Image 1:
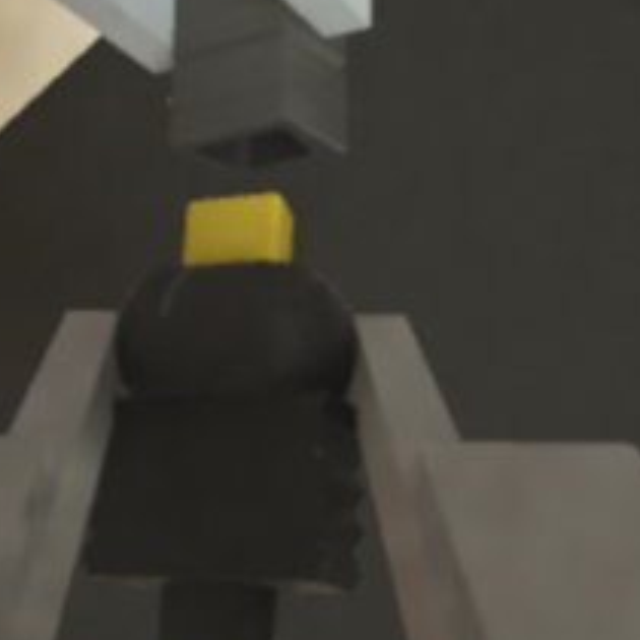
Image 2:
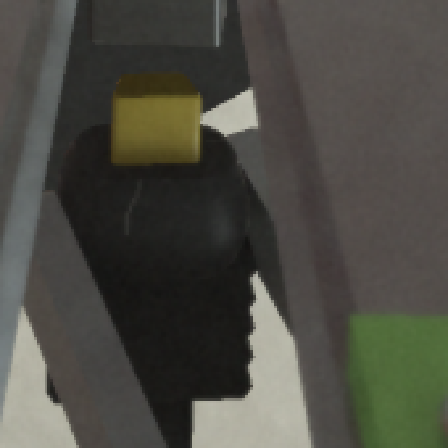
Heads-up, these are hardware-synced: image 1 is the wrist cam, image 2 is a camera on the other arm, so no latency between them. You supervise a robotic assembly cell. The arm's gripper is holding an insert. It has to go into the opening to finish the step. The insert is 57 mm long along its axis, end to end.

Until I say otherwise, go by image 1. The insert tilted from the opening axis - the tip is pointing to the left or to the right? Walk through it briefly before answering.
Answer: Tip at [245, 208]
30 mm back along its center line: [225, 503]
If it were straight, that would be at [238, 505]
The difference has a component of 13.3 px to the left
At about 10.47 px/mm, that's 13.3 / 10.47 = 1.3 mm
Its tail end leans asin(1.3 / 30) = 2° that way, so its tip points to the right
Answer: Right
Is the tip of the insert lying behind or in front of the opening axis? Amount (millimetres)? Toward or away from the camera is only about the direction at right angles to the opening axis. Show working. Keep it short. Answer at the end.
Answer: Image 1: tip at [245, 208], opening at [257, 151]
Image 2: tip at [155, 84], opening at [158, 25]
Let g be the gap along the axis, d the offset away from image 1's camera, and s the offset to the right in image 1
s ≈ -1.1 mm
In image 1 it looks 6.0 mm out along the axis: 0.93 g + 0.36 d = 6.0
In image 2 it looks 6.8 mm out along the axis: 0.91 g - 0.35 d - 0.2 s = 6.8
Solving: g = 6.8 mm, d = -1.0 mm
Answer: In front, 1.0 mm
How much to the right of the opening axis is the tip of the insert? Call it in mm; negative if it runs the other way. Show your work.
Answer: Tip at [245, 208], opening at [257, 151]
Gap along the axis ≈ 6.8 mm
Pushed straight in, it lands at [247, 146]
Its miss has a component of 10.4 px to the left
Scale that way ≈ 9.53 px/mm
Offset = 10.4 / 9.53 = 1.1 mm
Answer: -1.1
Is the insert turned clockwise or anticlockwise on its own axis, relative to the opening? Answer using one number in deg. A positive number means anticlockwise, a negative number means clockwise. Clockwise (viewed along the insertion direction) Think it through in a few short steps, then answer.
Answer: Across its tip, its midline runs from [203, 212] to [289, 204]
Matched to the opening, that would run from [207, 215] to [285, 201]
So it's rolled about 10° clockwise
Answer: -10
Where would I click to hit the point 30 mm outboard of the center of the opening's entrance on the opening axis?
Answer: [251, 436]
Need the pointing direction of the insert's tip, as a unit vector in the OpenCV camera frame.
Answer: [0.07, -0.93, 0.36]
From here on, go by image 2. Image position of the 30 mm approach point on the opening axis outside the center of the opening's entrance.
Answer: [157, 254]
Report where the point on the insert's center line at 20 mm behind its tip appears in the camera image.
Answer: [150, 242]
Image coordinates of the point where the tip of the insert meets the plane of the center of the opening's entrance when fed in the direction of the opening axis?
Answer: [155, 30]
